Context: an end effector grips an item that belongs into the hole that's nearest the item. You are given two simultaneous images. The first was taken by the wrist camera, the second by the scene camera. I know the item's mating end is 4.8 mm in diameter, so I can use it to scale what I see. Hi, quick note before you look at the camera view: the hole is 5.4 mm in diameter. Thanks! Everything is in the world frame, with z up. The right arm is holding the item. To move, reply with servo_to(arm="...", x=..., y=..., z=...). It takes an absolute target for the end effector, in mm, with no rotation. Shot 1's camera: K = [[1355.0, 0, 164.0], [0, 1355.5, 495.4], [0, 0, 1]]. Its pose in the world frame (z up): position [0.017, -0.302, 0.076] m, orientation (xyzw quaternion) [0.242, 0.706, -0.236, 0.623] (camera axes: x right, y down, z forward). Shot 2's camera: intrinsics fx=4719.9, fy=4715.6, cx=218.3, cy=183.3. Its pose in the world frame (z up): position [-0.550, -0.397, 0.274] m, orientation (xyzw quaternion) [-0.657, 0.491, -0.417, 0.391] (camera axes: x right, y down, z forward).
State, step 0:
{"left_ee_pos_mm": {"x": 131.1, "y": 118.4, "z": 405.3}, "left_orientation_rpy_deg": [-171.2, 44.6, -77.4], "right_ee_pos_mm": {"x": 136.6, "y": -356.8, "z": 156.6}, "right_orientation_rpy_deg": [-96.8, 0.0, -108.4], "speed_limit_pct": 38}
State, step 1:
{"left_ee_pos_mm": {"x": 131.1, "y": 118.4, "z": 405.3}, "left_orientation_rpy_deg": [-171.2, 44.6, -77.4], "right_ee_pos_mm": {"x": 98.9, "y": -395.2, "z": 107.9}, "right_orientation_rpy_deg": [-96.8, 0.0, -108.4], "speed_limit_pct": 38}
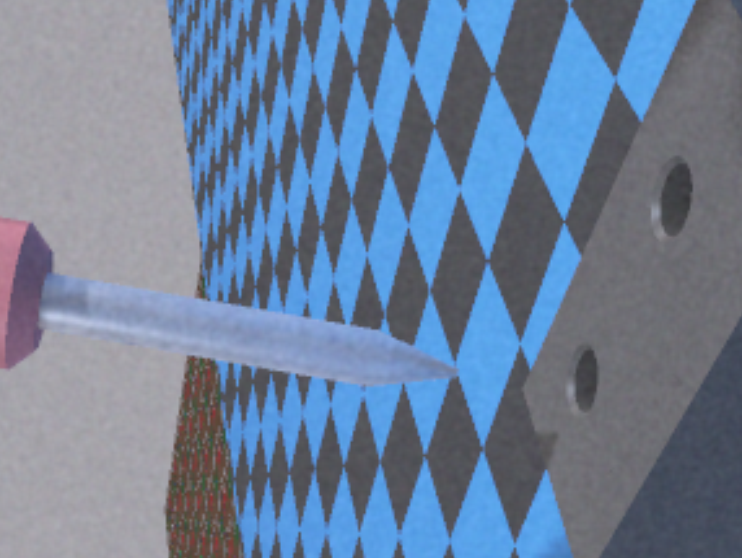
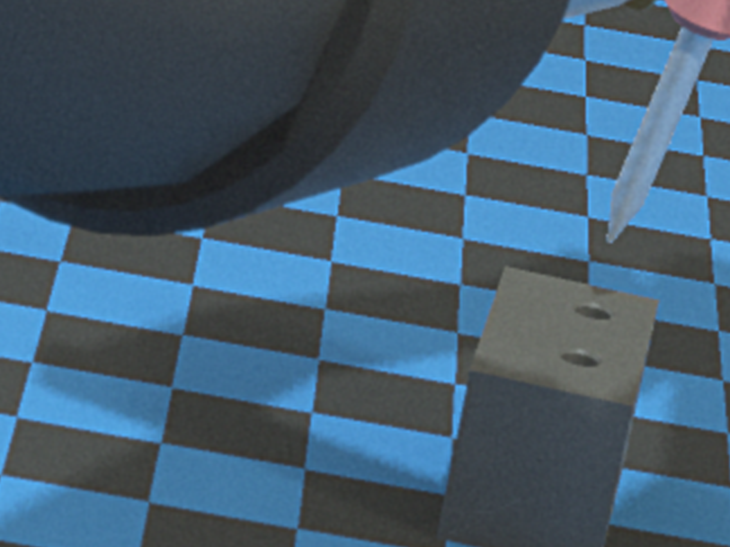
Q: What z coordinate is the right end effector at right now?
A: 107.9
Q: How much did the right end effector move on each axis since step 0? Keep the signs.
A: {"x": -37.7, "y": -38.4, "z": -48.7}
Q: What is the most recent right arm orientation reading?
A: [-96.8, 0.0, -108.4]
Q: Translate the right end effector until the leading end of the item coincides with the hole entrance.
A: servo_to(arm="right", x=99.0, y=-395.0, z=96.9)
